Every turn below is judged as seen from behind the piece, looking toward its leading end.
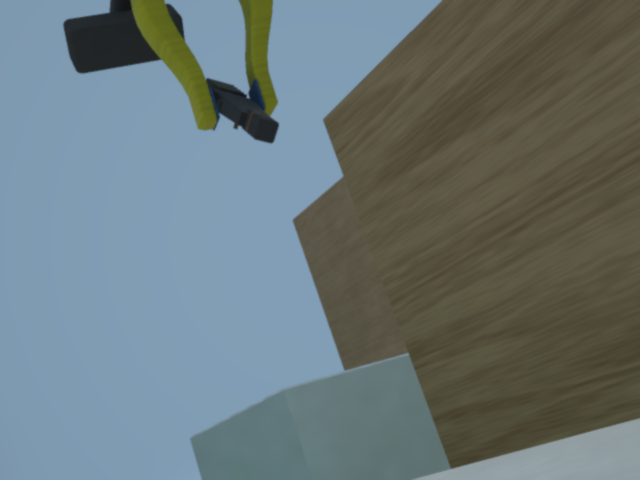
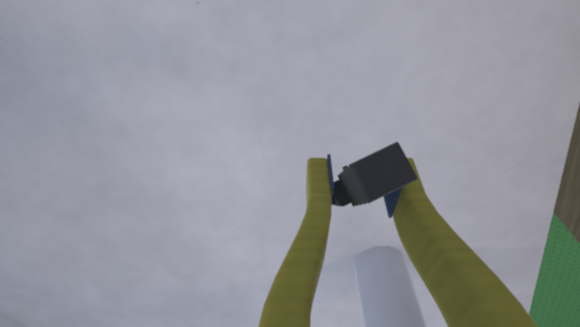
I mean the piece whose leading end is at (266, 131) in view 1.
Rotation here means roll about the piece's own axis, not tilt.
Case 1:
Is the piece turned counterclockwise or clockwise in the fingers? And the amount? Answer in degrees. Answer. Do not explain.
26° counterclockwise
